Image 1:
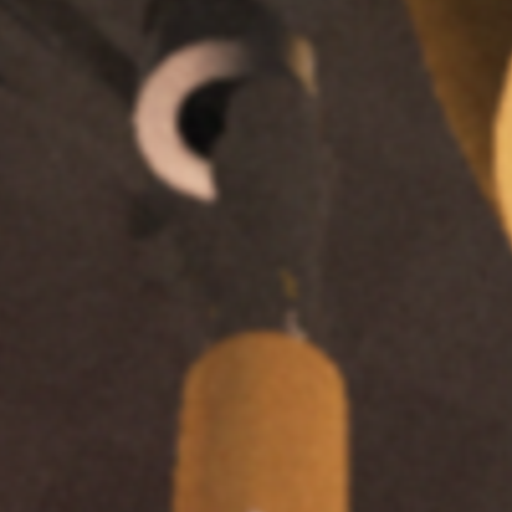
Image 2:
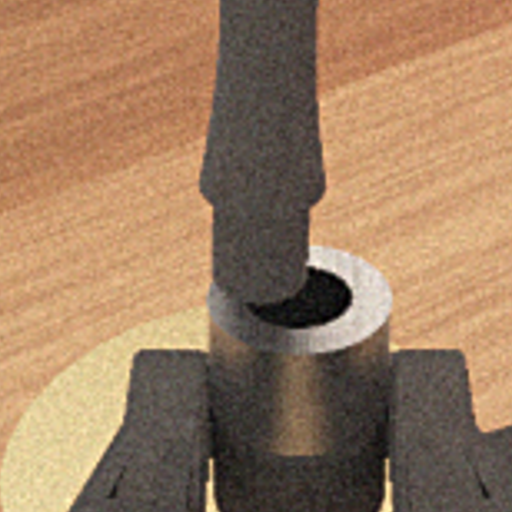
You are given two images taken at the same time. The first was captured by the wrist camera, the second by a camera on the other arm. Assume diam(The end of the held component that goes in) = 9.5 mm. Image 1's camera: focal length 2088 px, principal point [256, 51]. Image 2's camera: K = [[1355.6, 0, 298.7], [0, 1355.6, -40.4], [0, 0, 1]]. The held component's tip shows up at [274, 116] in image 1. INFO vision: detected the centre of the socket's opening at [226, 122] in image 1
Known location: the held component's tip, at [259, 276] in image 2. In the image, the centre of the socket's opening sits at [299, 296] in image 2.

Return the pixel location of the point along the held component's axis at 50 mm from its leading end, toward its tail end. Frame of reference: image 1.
[263, 437]
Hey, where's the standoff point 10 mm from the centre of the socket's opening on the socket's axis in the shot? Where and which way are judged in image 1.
[226, 173]
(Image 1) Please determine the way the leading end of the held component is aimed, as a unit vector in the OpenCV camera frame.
[0.03, -0.47, 0.88]
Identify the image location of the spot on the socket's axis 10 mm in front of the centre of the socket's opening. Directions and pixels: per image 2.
[299, 205]
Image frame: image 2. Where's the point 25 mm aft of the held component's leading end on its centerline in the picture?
[267, 45]
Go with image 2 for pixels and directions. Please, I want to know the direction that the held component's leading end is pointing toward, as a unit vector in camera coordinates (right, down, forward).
[-0.04, 0.93, 0.37]
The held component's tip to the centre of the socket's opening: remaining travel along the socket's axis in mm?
0 mm
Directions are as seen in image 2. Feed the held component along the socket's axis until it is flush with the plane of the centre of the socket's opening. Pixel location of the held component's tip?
[259, 278]
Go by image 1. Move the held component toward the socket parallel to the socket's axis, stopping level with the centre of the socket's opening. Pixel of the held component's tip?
[274, 114]
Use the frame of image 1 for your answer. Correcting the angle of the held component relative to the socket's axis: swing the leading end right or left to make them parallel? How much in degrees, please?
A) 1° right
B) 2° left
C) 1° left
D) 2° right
B
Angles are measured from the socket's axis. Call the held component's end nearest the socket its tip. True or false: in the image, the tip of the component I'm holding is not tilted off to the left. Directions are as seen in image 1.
True
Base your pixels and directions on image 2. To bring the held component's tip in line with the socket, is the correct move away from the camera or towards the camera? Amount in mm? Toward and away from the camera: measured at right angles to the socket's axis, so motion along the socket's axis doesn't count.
Towards, 3 mm
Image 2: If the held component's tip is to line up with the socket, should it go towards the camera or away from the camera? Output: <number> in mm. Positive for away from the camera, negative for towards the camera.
-3
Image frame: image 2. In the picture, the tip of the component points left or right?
left
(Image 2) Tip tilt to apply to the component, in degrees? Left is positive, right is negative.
-2°
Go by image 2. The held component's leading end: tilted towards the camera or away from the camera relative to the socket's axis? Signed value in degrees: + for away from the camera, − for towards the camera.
1
